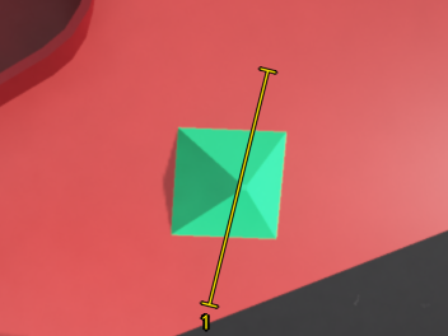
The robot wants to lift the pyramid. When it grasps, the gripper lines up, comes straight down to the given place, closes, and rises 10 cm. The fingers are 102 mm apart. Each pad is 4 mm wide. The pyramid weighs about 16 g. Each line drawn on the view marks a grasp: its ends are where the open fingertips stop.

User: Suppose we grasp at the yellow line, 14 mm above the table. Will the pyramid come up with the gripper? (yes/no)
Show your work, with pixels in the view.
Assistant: Open fingertips: [209, 304] and [267, 70]
Way in: clear.
The fingers overlap it by 8 mm from their tips.
They meet a corner or a slope.
That's too steep for friction to hold.
Answer: no
